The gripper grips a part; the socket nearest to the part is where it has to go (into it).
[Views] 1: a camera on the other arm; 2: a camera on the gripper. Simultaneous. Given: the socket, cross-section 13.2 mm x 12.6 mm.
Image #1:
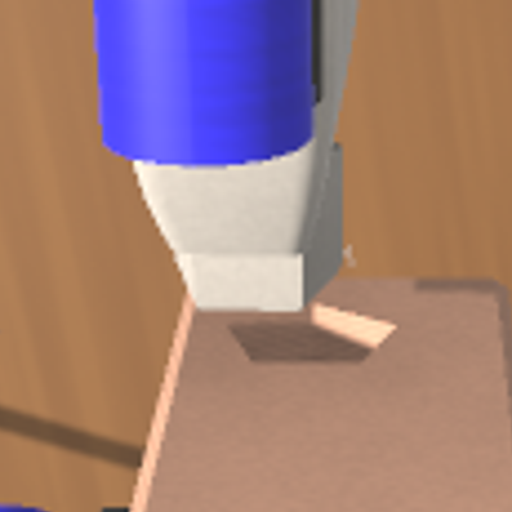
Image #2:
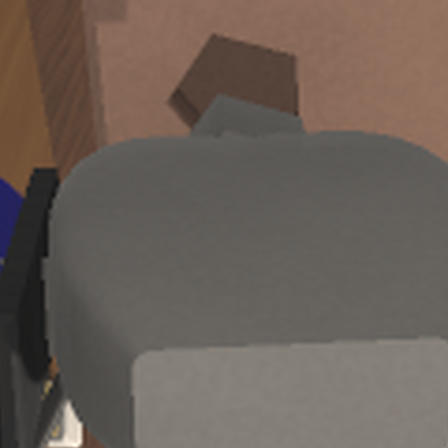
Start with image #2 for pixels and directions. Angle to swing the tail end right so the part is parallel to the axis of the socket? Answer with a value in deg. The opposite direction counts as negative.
-5
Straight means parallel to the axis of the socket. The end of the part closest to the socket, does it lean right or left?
It leans left.
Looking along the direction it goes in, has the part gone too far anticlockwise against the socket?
No
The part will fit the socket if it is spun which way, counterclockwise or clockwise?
counterclockwise
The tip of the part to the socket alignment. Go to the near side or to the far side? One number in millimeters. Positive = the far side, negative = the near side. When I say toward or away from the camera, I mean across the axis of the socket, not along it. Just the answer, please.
-4.0
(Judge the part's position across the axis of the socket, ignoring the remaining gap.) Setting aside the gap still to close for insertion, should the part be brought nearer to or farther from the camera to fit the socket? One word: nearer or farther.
nearer
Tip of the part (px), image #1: (256, 280)
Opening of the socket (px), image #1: (309, 335)
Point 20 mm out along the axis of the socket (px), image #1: (306, 73)
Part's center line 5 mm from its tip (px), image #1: (254, 218)
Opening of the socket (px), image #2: (239, 99)
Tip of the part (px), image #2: (241, 156)
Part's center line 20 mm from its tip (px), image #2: (260, 244)
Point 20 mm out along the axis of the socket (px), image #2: (235, 181)
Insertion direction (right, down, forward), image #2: [0.00, -0.45, 0.89]
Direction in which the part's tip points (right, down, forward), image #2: [-0.10, -0.44, 0.89]
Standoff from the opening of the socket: 4.4 mm
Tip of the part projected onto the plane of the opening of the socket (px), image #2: (241, 138)
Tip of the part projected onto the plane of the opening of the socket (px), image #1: (257, 335)
